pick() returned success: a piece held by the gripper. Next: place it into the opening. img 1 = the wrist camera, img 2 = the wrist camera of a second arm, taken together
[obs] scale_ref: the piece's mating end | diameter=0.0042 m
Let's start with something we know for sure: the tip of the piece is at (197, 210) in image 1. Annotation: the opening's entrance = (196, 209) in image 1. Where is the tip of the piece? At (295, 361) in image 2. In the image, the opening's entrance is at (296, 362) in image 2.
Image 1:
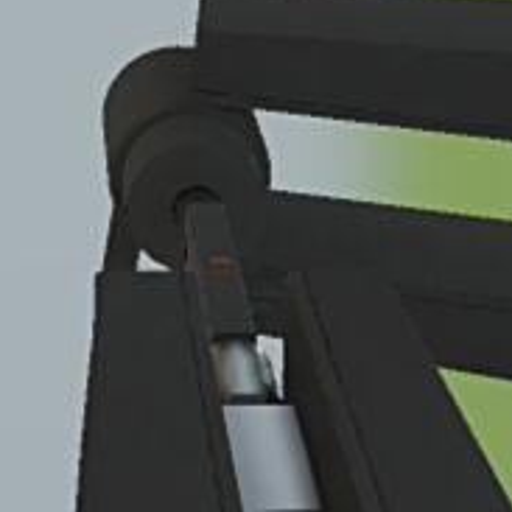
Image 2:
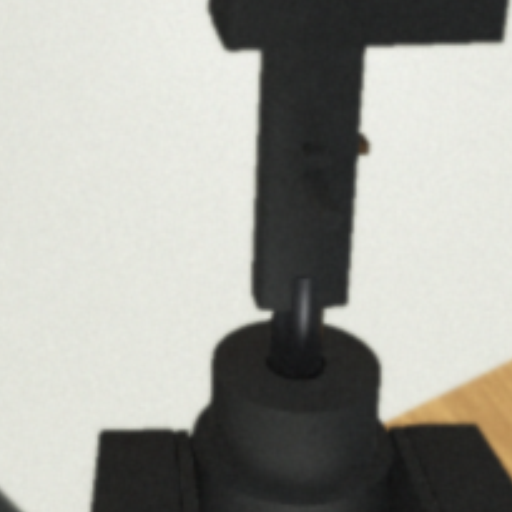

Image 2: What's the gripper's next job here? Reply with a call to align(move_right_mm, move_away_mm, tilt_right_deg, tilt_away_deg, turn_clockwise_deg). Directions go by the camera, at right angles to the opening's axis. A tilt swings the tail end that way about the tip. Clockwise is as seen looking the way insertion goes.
align(0.1, 0.1, 0, 0, 0)
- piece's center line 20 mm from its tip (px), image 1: (220, 316)
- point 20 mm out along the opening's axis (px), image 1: (220, 314)
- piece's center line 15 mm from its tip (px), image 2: (304, 196)
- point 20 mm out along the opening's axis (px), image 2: (308, 139)
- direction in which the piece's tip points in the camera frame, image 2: [0.00, 0.93, 0.36]
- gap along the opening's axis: 0.2 mm
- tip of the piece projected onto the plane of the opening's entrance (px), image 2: (295, 363)
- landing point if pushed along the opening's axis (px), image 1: (197, 209)
